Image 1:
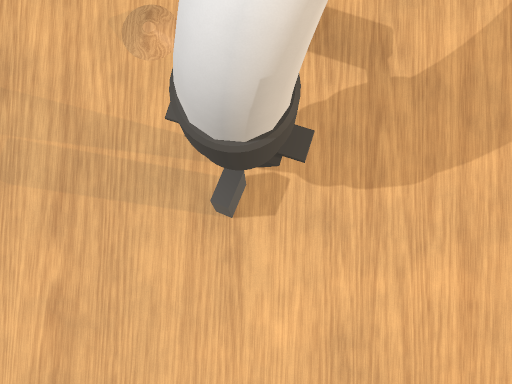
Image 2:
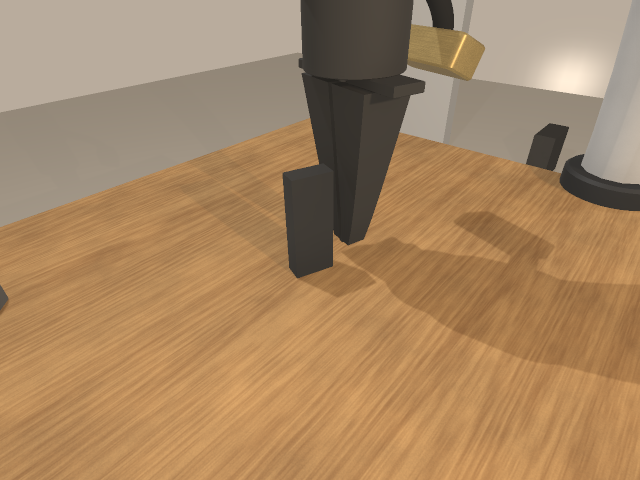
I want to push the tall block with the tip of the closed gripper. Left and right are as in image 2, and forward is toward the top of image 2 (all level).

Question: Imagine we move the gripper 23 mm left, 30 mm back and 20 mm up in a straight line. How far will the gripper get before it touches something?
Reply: About 9 mm
